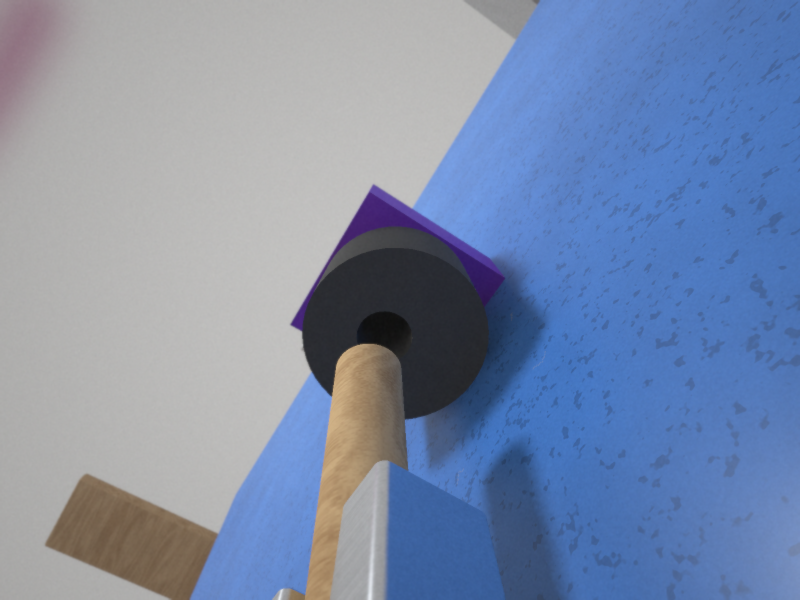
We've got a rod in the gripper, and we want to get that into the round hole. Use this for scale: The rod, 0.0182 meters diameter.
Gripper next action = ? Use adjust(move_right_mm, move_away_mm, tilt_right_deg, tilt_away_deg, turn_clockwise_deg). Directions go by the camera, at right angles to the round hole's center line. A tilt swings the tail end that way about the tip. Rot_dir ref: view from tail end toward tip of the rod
adjust(3.8, 2.4, -3, -9, 0)

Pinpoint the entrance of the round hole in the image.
x=384, y=337

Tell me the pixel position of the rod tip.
x=368, y=369

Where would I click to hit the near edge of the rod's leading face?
x=371, y=344

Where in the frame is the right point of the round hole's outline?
x=412, y=339

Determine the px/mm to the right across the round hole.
2.9

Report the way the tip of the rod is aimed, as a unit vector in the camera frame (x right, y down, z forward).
[-0.03, -0.48, 0.88]

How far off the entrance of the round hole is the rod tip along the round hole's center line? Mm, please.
29.3 mm

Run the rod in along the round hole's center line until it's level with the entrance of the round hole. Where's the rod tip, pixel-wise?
x=373, y=329
